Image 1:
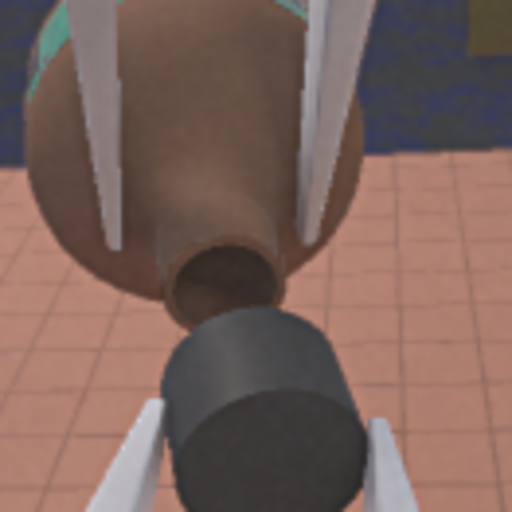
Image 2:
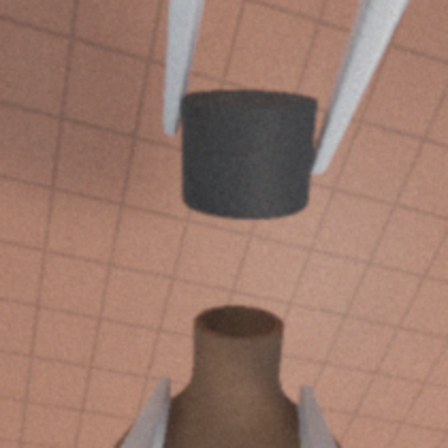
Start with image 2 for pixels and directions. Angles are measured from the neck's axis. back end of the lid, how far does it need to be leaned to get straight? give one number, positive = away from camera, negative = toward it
+4.1°

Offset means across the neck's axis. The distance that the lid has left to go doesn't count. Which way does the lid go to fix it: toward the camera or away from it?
Away from the camera, 3.3 mm.
